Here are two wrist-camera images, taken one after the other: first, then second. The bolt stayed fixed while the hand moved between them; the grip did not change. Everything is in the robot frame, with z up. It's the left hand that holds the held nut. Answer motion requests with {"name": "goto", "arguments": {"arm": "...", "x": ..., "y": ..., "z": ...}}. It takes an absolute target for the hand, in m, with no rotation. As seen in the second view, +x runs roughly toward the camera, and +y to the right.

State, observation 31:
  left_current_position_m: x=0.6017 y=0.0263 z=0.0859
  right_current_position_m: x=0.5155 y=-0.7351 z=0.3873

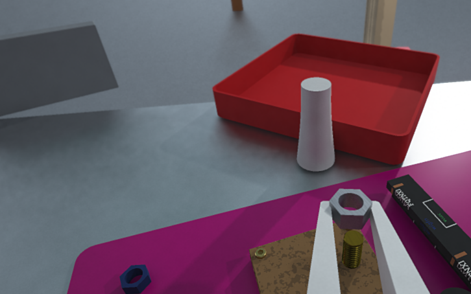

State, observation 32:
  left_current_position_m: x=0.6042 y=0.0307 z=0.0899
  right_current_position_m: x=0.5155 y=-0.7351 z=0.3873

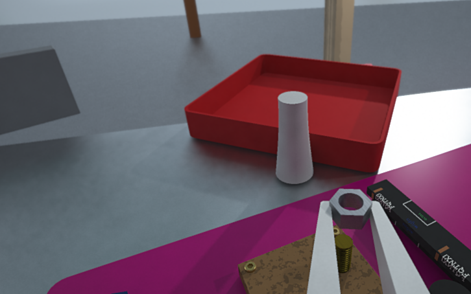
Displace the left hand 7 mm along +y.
{"name": "goto", "arguments": {"arm": "left", "x": 0.6042, "y": 0.0377, "z": 0.0899}}
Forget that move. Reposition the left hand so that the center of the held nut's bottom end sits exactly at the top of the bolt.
{"name": "goto", "arguments": {"arm": "left", "x": 0.5953, "y": 0.0298, "z": 0.0630}}
